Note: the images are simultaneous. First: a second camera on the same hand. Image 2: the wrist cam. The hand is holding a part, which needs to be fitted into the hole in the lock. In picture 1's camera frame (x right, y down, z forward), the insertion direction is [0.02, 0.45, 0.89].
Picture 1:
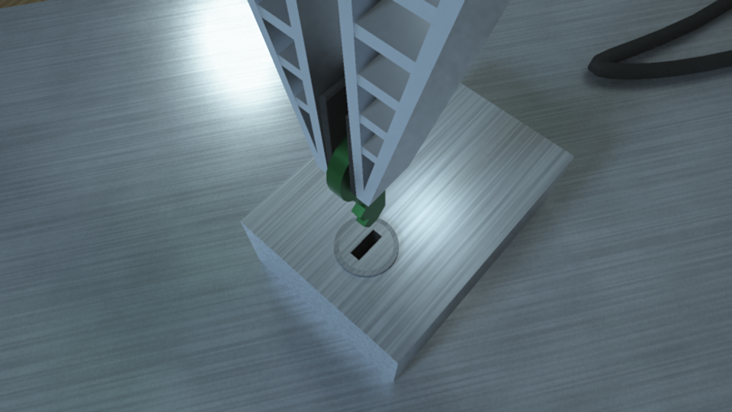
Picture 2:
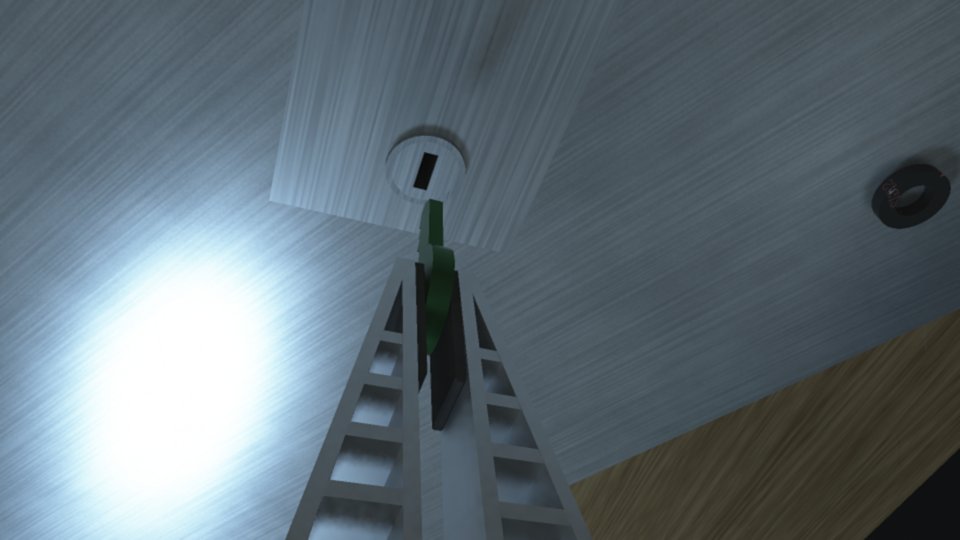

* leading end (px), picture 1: (369, 220)
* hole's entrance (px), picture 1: (366, 244)
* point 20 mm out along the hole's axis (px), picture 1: (365, 211)
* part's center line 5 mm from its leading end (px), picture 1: (368, 210)
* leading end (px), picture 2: (430, 209)
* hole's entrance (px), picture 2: (425, 171)
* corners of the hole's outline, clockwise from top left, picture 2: (424, 151), (438, 155), (426, 190), (412, 187)
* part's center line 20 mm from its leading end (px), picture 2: (428, 272)
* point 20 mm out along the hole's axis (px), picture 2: (427, 224)
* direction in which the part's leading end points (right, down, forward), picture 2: [-0.03, -0.63, 0.77]
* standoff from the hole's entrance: 15.2 mm
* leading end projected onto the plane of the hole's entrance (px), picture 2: (428, 170)
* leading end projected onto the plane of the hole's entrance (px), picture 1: (369, 244)
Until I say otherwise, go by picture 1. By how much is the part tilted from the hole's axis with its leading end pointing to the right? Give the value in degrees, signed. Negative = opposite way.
+2
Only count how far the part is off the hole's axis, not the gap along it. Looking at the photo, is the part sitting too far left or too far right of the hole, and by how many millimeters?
Too far right, 0.8 mm
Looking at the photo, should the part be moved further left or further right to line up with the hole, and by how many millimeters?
Further left, 0.8 mm
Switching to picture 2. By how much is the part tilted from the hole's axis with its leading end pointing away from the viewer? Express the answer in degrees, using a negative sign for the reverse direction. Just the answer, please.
+1
